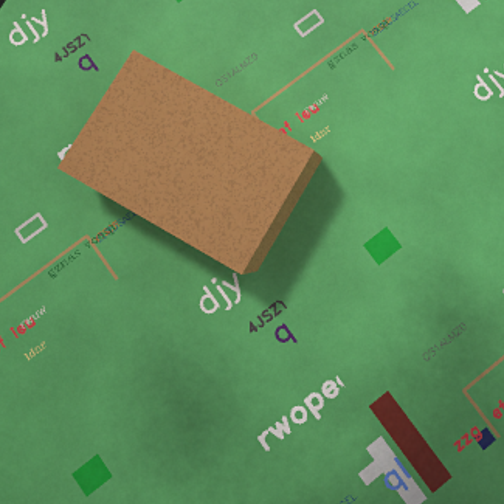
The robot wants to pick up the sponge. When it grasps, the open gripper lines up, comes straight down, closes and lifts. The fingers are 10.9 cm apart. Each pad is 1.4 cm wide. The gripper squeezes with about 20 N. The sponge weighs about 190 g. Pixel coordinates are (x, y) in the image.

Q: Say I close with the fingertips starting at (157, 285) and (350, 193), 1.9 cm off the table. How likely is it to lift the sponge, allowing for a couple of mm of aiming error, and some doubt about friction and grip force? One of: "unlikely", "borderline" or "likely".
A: unlikely
